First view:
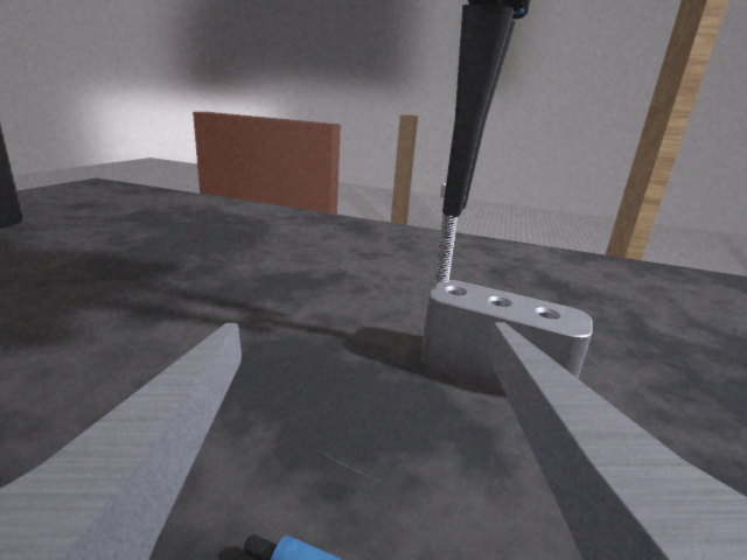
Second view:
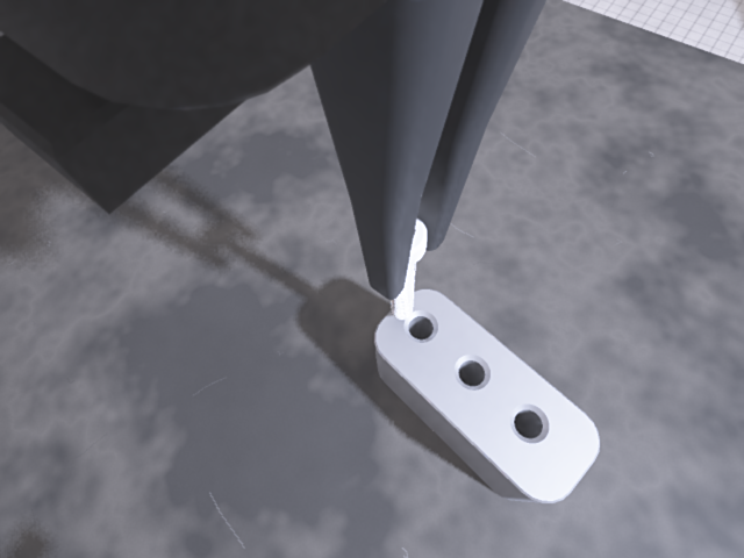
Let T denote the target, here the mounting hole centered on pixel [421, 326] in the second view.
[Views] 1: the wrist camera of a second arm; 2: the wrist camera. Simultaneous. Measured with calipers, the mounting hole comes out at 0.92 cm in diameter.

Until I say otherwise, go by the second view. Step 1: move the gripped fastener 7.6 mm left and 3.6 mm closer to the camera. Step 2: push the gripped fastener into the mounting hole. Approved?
Not yet. That move goes the wrong way. Move the gripped fastener 7.6 mm right and 3.6 mm closer to the camera. Then slide it straight in.
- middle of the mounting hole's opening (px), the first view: [456, 290]
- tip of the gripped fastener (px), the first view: [441, 279]
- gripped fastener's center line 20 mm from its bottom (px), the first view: [446, 245]
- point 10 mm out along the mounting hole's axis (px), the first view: [458, 273]
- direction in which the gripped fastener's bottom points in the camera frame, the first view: [-0.05, 0.92, 0.39]
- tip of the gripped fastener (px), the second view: [401, 309]
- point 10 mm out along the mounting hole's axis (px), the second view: [422, 316]
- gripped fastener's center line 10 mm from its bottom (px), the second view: [401, 298]
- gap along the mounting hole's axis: 4.9 mm
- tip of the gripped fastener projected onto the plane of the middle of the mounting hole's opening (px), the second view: [401, 314]
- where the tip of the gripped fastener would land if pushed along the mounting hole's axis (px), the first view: [440, 288]
